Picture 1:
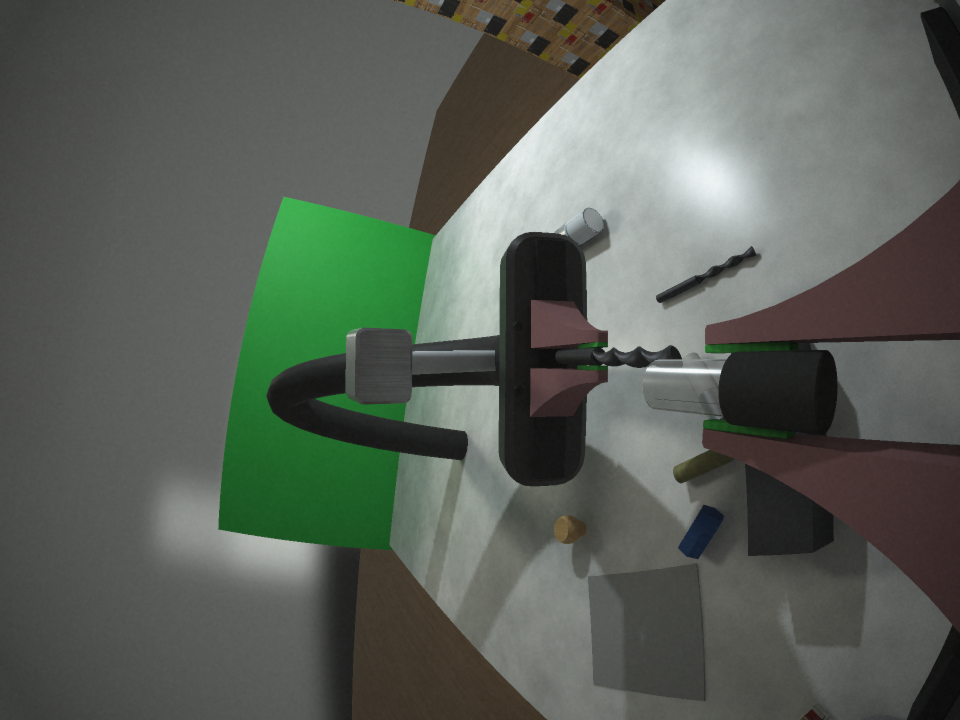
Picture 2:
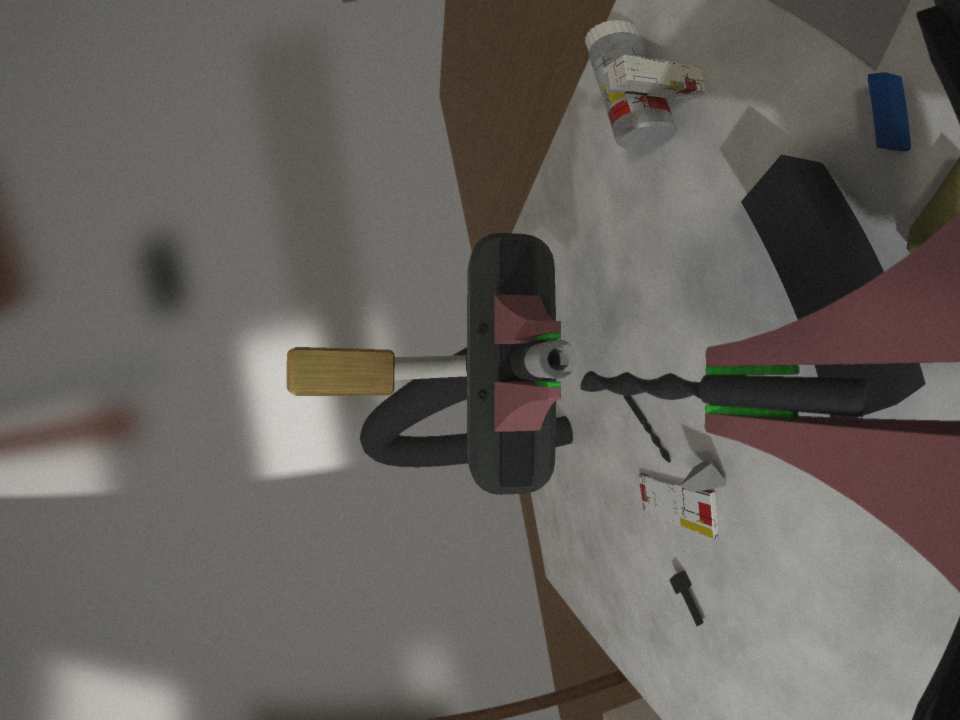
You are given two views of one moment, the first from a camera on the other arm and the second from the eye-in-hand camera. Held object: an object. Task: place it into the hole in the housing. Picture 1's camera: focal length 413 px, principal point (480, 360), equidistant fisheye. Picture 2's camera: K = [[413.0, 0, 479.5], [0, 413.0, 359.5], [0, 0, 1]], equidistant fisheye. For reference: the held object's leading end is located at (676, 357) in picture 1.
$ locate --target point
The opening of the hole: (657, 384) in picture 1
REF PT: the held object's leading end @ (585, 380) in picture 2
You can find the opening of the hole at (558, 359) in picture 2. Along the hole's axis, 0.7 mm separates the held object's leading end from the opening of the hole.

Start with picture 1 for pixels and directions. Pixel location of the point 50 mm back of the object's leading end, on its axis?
(595, 356)
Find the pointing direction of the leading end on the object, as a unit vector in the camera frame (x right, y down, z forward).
[0.17, 0.01, -0.99]
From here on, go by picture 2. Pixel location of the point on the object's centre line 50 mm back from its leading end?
(715, 389)
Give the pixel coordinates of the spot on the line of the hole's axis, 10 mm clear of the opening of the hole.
(568, 358)
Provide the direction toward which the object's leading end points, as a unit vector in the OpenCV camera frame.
[-0.37, 0.00, 0.93]
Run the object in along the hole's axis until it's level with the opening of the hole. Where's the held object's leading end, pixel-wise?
(585, 380)
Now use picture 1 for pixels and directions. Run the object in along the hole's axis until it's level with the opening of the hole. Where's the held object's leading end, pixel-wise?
(678, 357)
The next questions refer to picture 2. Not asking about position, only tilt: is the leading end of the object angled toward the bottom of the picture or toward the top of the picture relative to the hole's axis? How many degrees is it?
Up, 1°
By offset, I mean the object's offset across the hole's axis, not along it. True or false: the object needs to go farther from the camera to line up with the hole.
False
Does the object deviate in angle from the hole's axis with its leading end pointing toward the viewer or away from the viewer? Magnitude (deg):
Toward, 16°
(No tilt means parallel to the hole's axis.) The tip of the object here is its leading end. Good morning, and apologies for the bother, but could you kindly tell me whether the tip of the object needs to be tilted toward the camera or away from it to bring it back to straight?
Away
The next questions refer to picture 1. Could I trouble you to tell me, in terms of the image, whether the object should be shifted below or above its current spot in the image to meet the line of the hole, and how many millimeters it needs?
Below, 7 mm
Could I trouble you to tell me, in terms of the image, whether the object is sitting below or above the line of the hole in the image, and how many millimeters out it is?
Above, 7 mm
